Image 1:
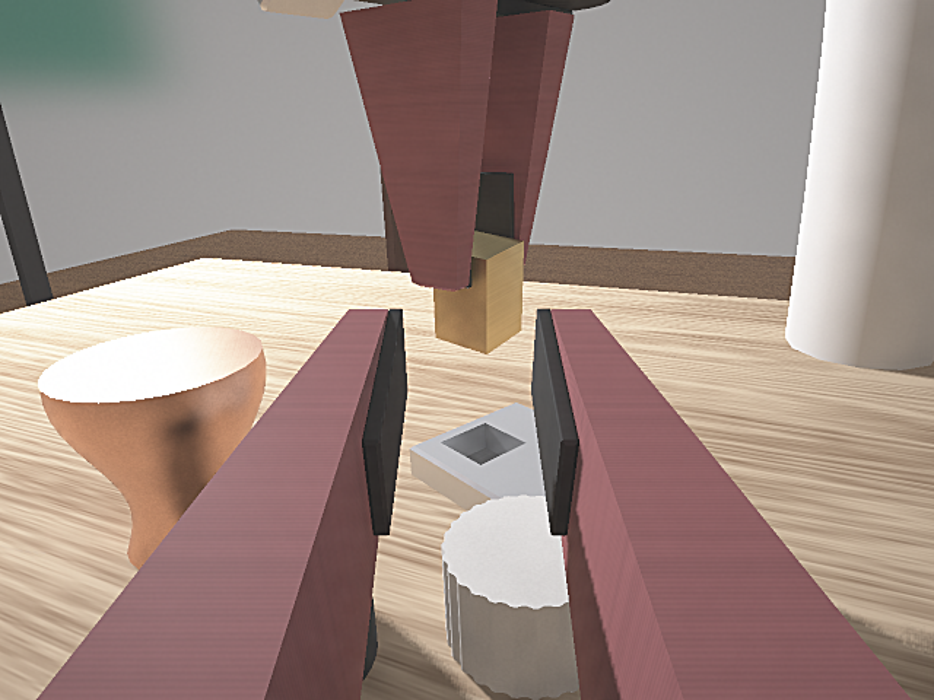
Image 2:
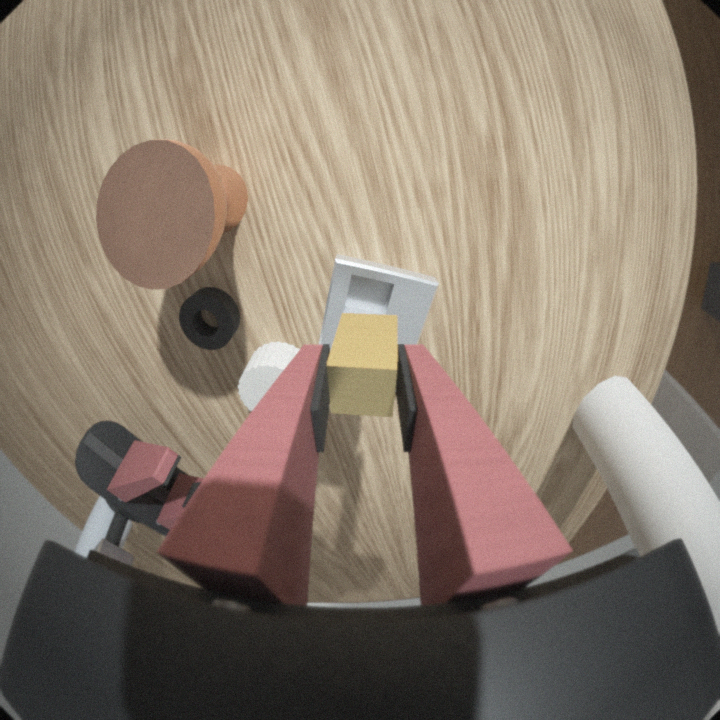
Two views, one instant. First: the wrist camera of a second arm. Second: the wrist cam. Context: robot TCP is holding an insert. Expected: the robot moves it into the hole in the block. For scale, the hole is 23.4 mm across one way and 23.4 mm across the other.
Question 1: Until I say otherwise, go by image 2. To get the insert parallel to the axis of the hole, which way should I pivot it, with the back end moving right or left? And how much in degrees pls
6° right

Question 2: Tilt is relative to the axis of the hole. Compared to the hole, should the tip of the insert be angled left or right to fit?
Left.

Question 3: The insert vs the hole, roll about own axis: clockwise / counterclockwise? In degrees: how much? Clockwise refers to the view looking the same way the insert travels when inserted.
13° counterclockwise

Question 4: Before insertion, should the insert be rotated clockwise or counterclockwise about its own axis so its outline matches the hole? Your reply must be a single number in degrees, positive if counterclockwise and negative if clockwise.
-13

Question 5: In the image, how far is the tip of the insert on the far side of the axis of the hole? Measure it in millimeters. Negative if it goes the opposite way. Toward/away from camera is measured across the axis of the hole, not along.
0

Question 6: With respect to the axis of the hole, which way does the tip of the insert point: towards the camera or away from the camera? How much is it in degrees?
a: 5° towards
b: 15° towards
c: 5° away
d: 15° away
a

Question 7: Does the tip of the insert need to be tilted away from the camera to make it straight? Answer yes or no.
yes
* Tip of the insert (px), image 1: x=478, y=334
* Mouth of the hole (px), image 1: x=483, y=442
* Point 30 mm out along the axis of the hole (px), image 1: x=481, y=370
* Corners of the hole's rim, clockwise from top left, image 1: x=440, y=442, x=485, y=422, x=526, y=443, x=480, y=465
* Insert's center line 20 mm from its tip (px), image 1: x=478, y=282
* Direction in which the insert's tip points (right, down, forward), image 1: [0.02, 0.88, 0.47]
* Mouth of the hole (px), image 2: x=368, y=298
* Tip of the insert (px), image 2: x=369, y=336
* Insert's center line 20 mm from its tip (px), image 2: x=365, y=367
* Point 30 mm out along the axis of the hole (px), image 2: x=369, y=322
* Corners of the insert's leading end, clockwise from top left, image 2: x=342, y=312, x=397, y=315, x=394, y=359, x=344, y=356
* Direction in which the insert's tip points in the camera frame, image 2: [0.10, -0.63, 0.77]
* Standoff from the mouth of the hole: 44 mm
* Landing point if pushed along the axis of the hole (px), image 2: x=367, y=298
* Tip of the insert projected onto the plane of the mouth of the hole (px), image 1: x=482, y=442

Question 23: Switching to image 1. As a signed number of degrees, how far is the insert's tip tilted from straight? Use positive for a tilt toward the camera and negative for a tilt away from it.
-8°
